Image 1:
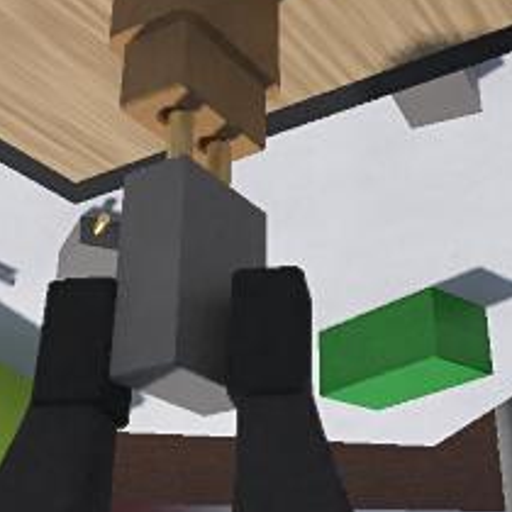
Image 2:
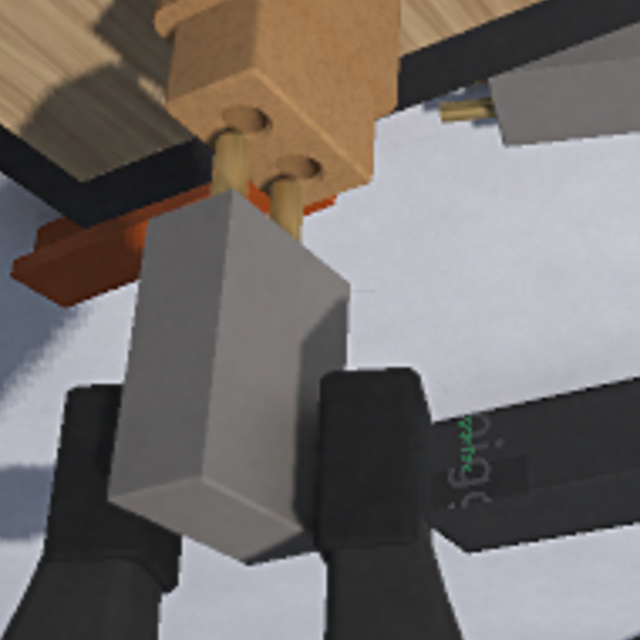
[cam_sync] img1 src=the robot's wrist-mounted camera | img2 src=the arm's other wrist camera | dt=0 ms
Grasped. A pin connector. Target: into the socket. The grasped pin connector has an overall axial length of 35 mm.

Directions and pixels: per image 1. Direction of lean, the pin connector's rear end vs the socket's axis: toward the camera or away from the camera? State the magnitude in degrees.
0.7° toward
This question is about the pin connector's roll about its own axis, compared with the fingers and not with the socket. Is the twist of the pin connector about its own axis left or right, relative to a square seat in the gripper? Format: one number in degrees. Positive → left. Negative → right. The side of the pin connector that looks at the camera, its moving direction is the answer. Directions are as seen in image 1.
24.2
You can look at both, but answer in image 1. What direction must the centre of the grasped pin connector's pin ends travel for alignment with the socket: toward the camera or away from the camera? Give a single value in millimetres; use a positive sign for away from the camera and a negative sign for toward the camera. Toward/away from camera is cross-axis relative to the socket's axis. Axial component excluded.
1.5
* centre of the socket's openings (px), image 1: (195, 131)
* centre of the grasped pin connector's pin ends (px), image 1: (201, 132)
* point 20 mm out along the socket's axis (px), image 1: (189, 270)
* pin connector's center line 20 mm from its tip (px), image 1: (195, 273)
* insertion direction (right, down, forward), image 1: [-0.04, -0.89, 0.46]
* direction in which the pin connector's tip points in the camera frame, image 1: [-0.04, -0.88, 0.47]
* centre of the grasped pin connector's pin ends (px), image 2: (261, 167)
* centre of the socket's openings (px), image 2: (272, 148)
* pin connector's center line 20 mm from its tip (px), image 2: (242, 360)
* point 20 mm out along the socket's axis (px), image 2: (253, 338)
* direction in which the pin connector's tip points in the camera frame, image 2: [-0.01, -0.87, 0.50]
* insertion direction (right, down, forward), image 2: [-0.01, -0.86, 0.51]
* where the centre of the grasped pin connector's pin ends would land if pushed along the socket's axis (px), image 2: (262, 157)
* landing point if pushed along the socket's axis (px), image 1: (201, 125)
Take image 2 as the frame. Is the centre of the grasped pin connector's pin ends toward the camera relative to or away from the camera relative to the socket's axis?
away
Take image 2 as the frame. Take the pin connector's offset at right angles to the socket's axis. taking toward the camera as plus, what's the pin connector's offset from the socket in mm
-1.6 mm
